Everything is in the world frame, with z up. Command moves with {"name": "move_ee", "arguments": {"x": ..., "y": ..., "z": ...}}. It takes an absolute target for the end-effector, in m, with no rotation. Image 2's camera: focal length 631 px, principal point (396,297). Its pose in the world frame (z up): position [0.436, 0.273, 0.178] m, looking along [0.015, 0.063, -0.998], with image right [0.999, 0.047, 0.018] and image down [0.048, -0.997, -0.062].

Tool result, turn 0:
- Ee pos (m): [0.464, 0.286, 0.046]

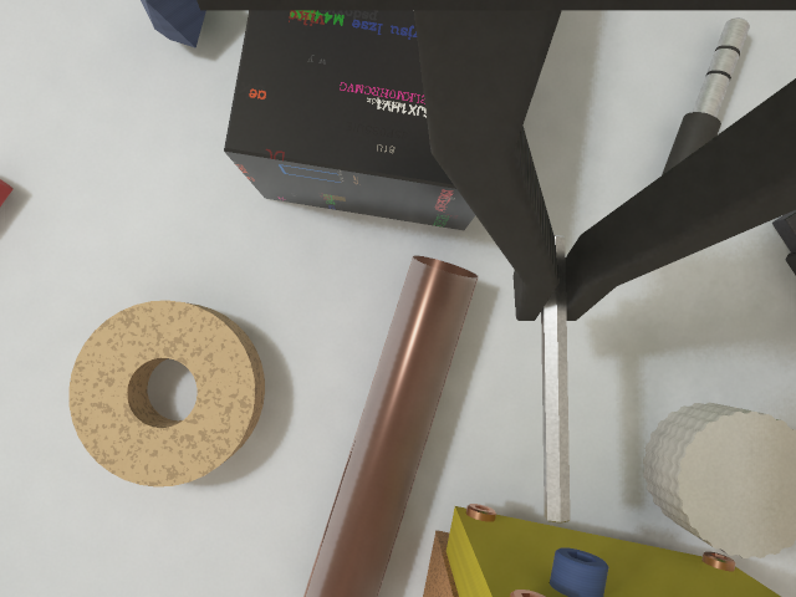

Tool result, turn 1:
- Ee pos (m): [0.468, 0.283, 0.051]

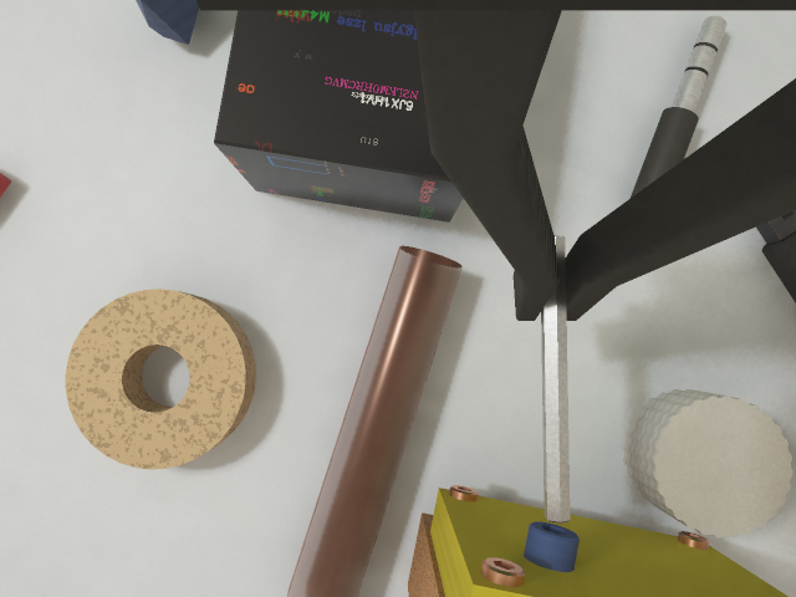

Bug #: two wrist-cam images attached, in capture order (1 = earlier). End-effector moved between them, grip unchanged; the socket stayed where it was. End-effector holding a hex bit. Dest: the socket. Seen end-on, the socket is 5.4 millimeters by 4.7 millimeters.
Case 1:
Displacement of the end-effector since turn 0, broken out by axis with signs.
[0.004, -0.003, 0.005]
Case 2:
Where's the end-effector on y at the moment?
0.283 m
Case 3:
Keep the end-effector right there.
{"name": "move_ee", "arguments": {"x": 0.468, "y": 0.283, "z": 0.051}}
